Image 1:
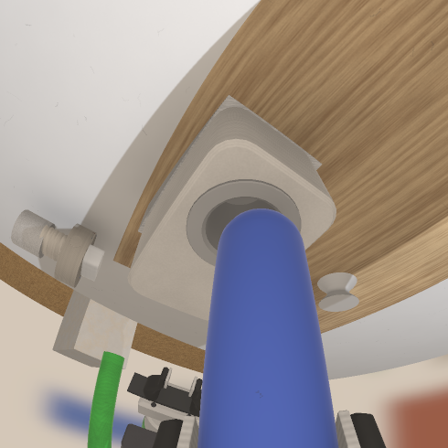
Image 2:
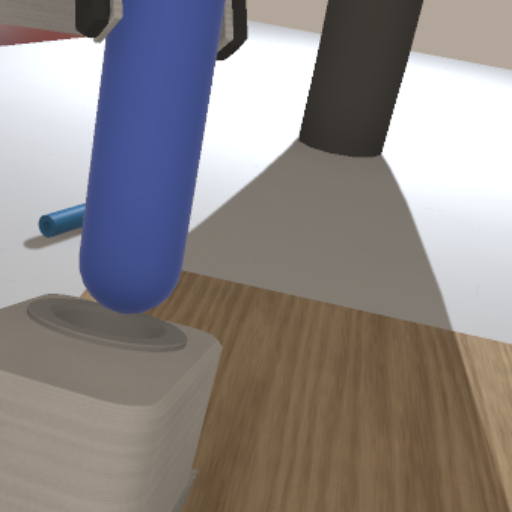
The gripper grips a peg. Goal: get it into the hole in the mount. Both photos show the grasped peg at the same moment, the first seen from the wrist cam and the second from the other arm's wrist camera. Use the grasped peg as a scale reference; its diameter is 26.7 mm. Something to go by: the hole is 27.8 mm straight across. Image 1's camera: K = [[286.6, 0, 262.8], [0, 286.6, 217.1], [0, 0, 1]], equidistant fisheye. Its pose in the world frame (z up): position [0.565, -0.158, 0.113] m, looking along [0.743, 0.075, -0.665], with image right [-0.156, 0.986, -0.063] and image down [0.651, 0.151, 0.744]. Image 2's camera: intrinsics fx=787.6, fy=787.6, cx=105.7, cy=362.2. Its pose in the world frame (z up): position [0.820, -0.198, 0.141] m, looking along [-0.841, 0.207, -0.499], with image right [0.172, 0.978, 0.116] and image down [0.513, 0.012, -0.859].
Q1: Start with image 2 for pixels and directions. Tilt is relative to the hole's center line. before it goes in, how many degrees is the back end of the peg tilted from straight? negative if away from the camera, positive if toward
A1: +2°
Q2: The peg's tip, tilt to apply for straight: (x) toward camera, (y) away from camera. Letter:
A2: x
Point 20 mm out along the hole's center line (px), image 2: (124, 243)
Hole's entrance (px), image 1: (244, 232)
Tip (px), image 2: (123, 311)
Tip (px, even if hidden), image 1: (260, 225)
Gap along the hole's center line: 2 mm
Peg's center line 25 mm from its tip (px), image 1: (261, 280)
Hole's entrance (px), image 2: (108, 320)
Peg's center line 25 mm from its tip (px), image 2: (137, 215)
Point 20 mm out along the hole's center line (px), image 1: (247, 274)
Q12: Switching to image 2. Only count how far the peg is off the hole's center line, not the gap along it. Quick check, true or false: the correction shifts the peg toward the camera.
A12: True
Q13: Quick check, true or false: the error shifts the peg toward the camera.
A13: False
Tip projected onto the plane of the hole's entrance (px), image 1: (259, 222)
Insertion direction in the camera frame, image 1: [-0.10, -0.59, 0.80]
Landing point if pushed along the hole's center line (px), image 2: (122, 317)
